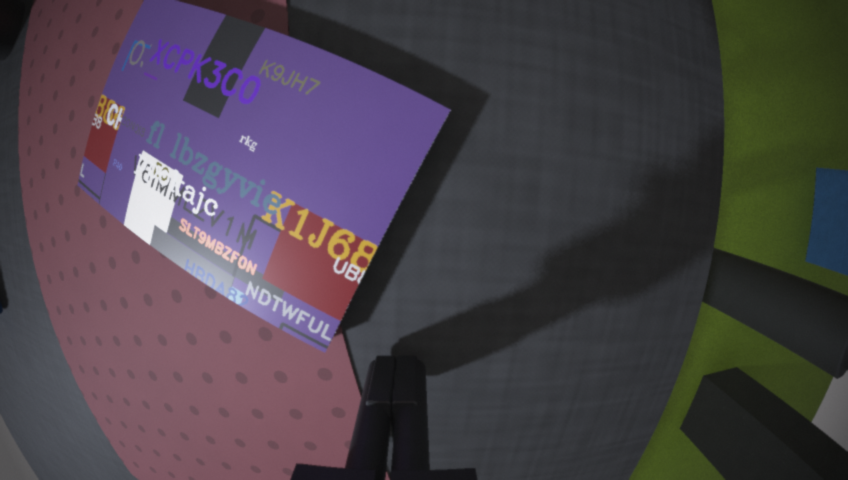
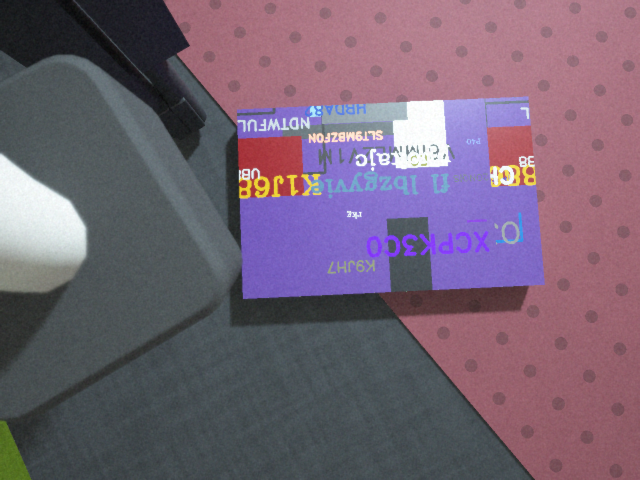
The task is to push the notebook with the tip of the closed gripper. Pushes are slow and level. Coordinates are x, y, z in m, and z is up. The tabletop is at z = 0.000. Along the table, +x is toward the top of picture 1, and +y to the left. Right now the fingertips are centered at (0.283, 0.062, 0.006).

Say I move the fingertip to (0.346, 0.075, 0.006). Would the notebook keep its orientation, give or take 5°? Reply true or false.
false

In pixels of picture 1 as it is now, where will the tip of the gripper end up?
(355, 221)
